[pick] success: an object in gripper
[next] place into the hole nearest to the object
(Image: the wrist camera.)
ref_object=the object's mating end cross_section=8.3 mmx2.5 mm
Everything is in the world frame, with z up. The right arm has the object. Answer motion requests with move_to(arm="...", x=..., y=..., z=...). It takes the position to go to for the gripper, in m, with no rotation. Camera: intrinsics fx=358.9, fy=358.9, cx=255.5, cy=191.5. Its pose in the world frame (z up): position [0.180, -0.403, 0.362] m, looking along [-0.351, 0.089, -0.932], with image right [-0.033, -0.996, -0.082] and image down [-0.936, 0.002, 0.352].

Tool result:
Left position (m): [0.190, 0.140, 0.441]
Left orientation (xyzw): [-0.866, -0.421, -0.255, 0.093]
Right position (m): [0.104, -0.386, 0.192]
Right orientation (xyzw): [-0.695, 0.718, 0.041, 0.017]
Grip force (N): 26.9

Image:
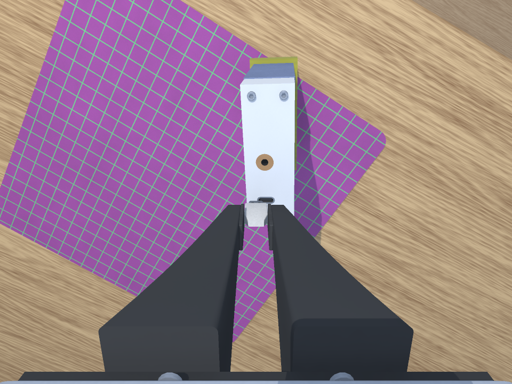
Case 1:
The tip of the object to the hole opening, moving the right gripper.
move_to(arm="right", x=0.105, y=-0.392, z=0.190)
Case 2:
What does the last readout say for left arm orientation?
[-0.866, -0.421, -0.255, 0.093]
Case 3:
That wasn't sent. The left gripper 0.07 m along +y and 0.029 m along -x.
move_to(arm="left", x=0.161, y=0.210, z=0.441)
